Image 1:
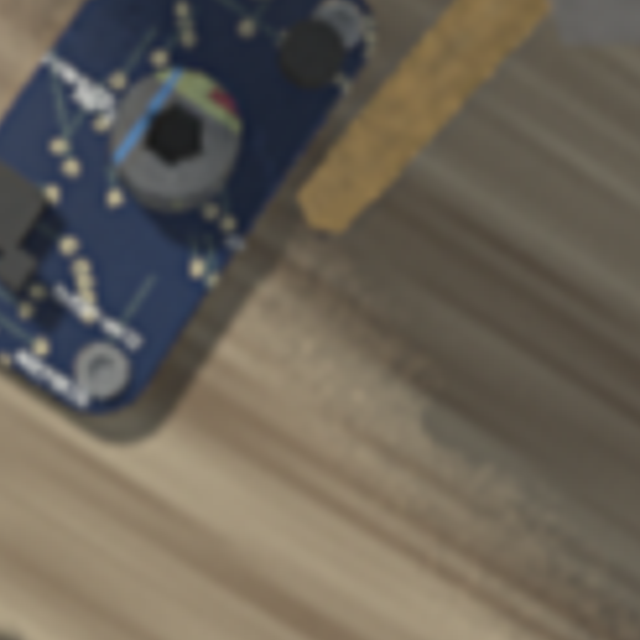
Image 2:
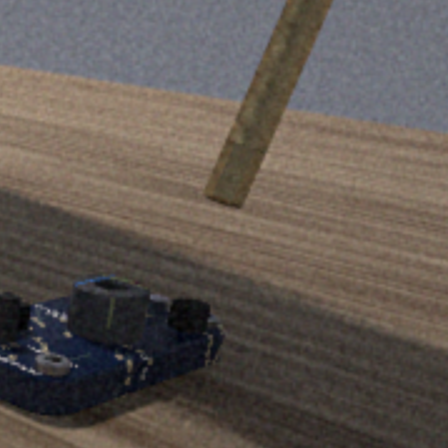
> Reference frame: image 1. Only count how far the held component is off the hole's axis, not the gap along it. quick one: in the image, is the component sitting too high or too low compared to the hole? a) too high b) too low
b
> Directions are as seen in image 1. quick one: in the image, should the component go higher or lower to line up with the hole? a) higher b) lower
a
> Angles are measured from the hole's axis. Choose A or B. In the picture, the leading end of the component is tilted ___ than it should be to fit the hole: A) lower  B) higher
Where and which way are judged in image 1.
A
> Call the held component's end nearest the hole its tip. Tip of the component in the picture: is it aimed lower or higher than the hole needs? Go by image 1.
lower
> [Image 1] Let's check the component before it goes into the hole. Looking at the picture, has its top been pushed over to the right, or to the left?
Right
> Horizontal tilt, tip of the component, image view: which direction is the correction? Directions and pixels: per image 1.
Right
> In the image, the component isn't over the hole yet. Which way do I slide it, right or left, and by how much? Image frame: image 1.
Left, 16.2 mm
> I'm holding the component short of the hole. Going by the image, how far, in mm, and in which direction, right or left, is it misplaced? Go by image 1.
16.2 mm, right
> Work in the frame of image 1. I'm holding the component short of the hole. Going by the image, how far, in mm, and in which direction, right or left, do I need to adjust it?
16.2 mm, left
